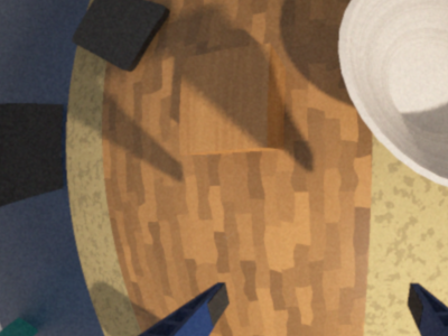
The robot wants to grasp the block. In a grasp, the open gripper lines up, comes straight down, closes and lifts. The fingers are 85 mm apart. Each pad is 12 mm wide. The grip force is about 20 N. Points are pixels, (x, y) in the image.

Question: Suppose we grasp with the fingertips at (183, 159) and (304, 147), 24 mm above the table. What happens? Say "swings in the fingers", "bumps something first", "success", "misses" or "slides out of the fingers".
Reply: success
